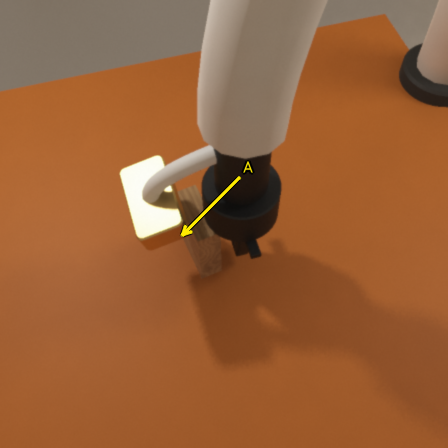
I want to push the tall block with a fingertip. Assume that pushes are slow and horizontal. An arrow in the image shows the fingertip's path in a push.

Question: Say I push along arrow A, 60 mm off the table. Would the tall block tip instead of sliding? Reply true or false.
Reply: true
